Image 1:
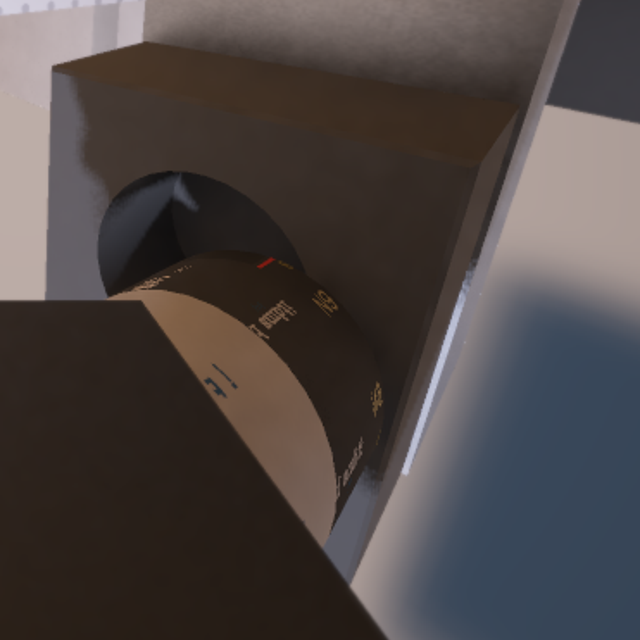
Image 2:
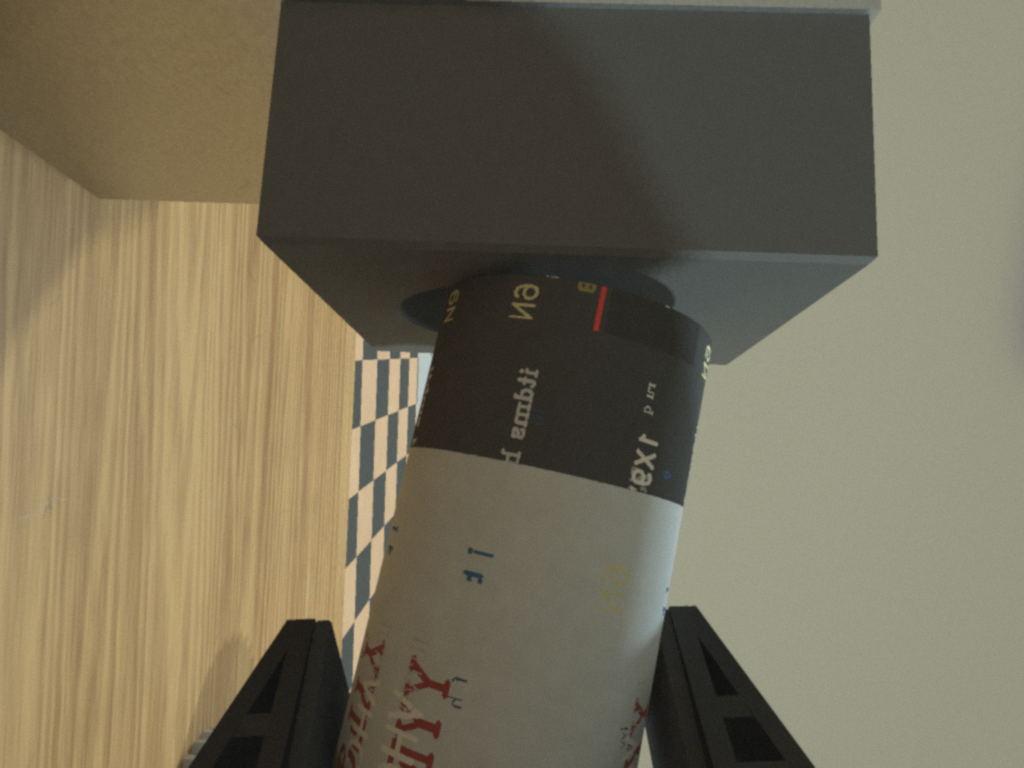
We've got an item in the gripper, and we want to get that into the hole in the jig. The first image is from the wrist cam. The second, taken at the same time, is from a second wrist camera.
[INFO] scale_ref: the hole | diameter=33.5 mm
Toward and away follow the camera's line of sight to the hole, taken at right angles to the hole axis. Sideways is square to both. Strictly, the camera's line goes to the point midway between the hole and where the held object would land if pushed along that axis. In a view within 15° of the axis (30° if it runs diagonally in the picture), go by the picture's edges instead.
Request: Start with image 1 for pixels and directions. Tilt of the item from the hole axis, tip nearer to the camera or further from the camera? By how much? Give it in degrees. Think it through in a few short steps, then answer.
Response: If it were straight, the item would be seen about 42° from end-on
It's seen about 32° from end-on
Its back end leans 42 - 32 = 10° nearer to the camera, so its tip points further from the camera
Final answer: 10 deg further

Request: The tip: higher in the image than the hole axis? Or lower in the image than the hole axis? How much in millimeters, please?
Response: 12.9 mm lower

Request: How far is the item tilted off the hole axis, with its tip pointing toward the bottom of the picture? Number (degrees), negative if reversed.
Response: 4
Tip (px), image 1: (246, 370)
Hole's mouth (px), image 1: (192, 283)
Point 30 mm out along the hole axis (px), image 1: (56, 392)
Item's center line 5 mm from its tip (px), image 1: (230, 384)
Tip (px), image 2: (577, 321)
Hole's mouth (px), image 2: (519, 318)
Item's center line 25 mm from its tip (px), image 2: (535, 520)
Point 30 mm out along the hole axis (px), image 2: (509, 537)
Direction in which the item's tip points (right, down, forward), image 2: [0.21, -0.96, 0.17]
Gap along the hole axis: 2.7 mm
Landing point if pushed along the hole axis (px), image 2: (578, 300)
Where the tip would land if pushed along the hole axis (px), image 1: (254, 360)
